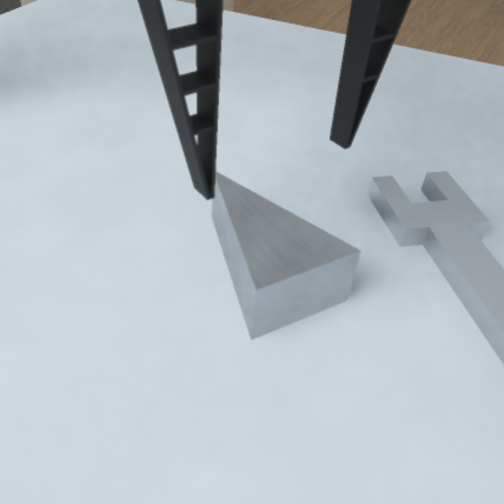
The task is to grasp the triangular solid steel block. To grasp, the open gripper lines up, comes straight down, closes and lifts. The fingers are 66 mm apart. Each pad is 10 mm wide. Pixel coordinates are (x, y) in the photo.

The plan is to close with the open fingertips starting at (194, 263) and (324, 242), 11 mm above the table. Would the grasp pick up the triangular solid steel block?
Yes
